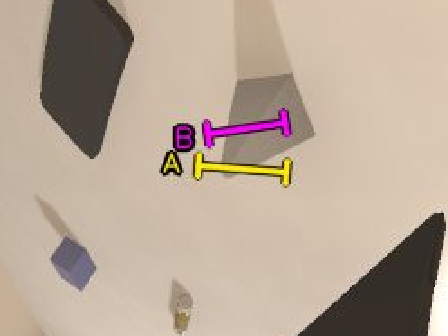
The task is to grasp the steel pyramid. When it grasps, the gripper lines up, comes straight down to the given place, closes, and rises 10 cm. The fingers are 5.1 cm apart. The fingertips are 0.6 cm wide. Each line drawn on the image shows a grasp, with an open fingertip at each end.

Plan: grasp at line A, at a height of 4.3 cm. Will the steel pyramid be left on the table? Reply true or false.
false
